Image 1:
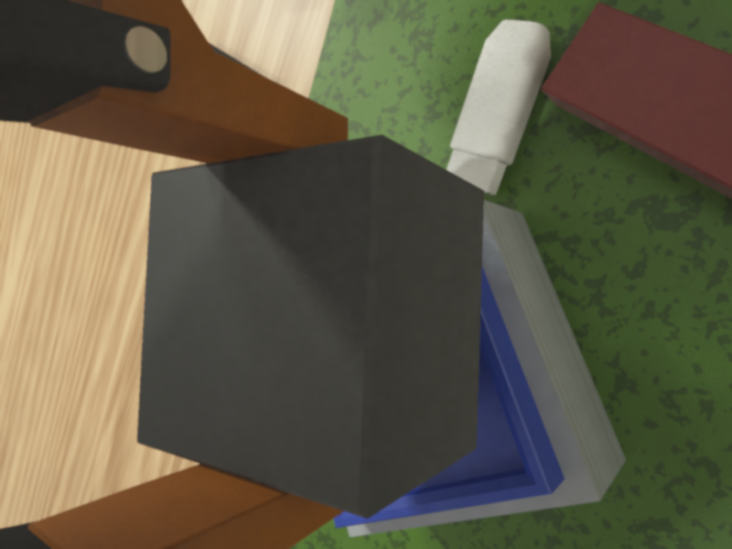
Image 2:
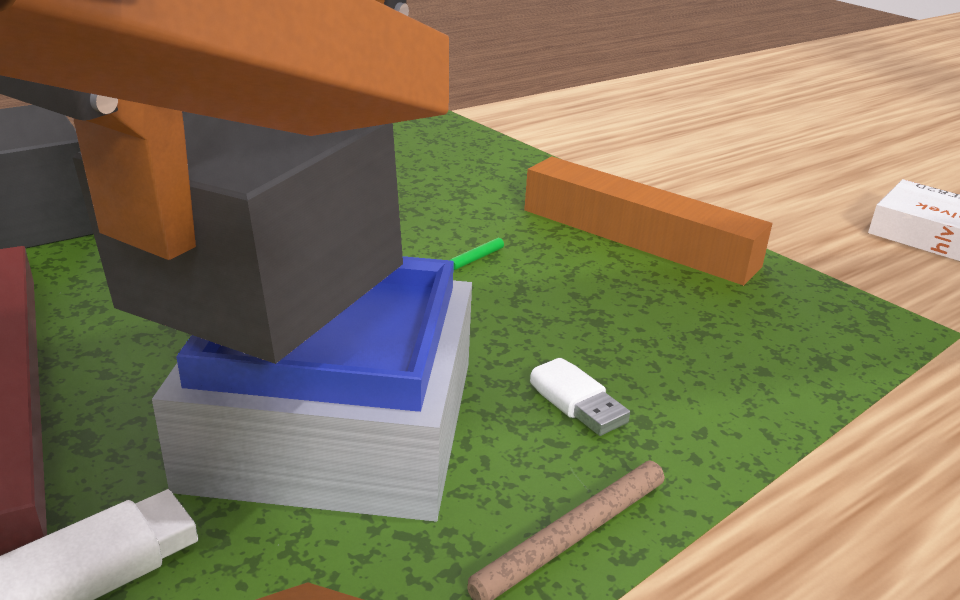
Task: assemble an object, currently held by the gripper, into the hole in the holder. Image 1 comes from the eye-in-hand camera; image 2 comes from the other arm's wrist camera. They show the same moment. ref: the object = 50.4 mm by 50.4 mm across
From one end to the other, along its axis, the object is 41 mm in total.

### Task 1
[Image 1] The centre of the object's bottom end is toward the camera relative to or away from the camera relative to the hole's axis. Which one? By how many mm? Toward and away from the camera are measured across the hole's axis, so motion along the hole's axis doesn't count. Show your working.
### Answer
Image 1: leading end at (374, 311), hole at (387, 387)
Image 2: leading end at (264, 288), hole at (328, 302)
Let g be the gap along the axis, d the offset away from image 1's camera, and s the offset downward in image 1
s ≈ -17.9 mm
In image 1 it looks -1.7 mm out along the axis: 0.58 g + 0.81 d + 0.1 s = -1.7
In image 2 it looks 4.5 mm out along the axis: 0.86 g - 0.22 d + 0.47 s = 4.5
Solving: g = 12.7 mm, d = -9.0 mm
Answer: 9.0 mm toward
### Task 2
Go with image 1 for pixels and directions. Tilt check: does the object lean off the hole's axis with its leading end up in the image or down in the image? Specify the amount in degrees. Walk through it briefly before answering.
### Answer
Leading end at (374, 311)
30 mm back along its center line: (282, 313)
If it were straight, that would be at (275, 318)
The difference has a component of 3.4 px up in the image
At about 5.67 px/mm, that's 3.4 / 5.67 = 0.6 mm
Its back end leans asin(0.6 / 30) = 1° that way, so its leading end points down in the image
Answer: 1° down
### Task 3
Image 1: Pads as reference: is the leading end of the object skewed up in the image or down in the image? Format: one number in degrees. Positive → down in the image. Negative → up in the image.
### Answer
3
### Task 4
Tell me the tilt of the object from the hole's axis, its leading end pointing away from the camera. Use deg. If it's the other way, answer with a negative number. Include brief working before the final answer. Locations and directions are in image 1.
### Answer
If it were straight, the object would be seen about 35° from end-on
It's seen about 32° from end-on
Its back end leans 35 - 32 = 3° toward the camera, so its leading end points away from the camera
Answer: 3
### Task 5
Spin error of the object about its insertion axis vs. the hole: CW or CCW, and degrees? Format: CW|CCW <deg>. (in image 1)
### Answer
CW 23
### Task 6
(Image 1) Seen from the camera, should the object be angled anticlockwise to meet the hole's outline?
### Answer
Yes
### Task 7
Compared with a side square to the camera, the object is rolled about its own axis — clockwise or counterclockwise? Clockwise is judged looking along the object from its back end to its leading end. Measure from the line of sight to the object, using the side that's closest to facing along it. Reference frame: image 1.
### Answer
clockwise
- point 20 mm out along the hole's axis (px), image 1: (336, 401)
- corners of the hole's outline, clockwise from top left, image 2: (265, 250), (437, 265), (406, 366), (199, 346)
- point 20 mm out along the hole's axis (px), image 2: (325, 237)
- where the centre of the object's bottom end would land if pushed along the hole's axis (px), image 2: (268, 330)
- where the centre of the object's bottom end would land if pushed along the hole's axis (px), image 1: (404, 309)
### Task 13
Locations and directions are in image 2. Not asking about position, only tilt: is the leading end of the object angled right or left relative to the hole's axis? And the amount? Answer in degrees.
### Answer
4° right
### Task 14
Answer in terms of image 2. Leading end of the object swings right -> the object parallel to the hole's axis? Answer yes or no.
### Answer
no
